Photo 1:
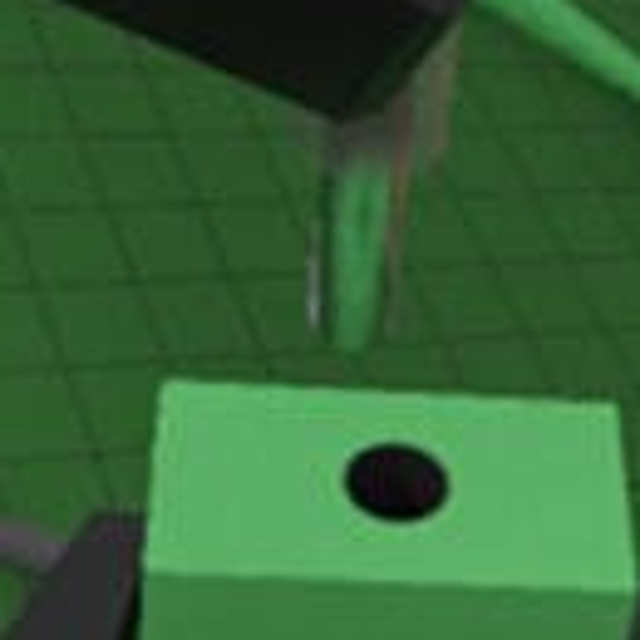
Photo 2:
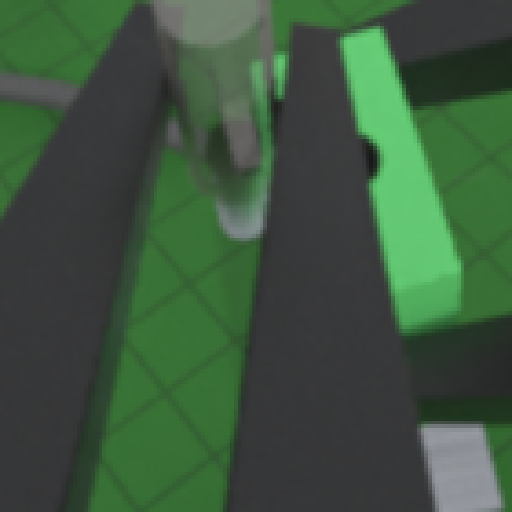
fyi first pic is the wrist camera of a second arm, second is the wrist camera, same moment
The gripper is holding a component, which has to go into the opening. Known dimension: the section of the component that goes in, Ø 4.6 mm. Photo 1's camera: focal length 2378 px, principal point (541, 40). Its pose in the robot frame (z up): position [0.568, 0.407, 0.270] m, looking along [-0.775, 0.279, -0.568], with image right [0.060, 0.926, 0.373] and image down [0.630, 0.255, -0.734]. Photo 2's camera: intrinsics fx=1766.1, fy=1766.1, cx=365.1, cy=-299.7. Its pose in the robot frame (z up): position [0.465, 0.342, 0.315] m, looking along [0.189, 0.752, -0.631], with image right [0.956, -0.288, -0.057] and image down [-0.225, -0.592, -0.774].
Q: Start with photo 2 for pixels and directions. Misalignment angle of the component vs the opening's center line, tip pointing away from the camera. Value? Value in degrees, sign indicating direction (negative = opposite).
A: +1

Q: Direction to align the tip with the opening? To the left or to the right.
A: right

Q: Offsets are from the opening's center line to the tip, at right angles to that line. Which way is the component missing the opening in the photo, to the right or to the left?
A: It's missing it to the left.

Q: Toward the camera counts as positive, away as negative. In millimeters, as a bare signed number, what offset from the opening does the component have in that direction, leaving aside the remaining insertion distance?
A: 4.2

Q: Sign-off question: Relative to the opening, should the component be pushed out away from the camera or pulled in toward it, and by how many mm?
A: Out away from the camera, 4.2 mm
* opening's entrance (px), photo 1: (396, 482)
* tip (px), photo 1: (349, 329)
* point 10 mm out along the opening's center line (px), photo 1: (416, 345)
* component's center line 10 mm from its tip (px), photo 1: (361, 195)
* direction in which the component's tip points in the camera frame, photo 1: [-0.11, 0.79, 0.61]
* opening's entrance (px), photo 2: (351, 160)
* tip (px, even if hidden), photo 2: (245, 218)
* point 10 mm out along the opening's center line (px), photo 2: (349, 116)
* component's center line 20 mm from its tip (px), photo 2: (232, 133)
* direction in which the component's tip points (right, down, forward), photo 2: [0.00, 0.58, 0.81]
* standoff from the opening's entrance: 0.4 mm
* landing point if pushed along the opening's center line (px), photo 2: (245, 219)
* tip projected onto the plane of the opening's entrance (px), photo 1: (349, 334)
